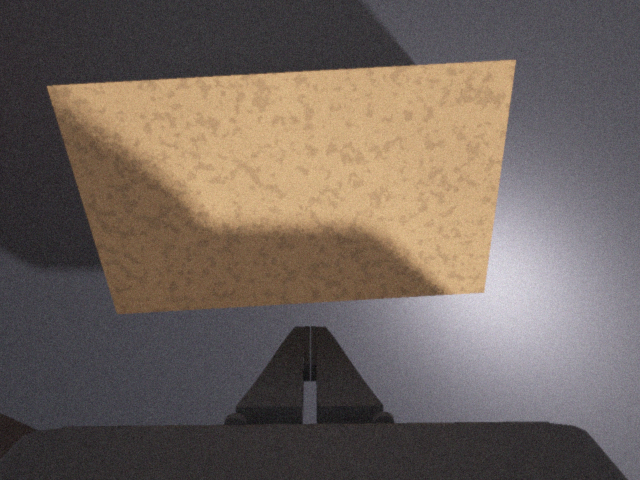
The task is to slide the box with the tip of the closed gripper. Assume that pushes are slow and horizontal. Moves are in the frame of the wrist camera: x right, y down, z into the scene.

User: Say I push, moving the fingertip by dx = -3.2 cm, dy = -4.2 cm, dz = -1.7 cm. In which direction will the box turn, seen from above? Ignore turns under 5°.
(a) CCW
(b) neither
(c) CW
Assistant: c
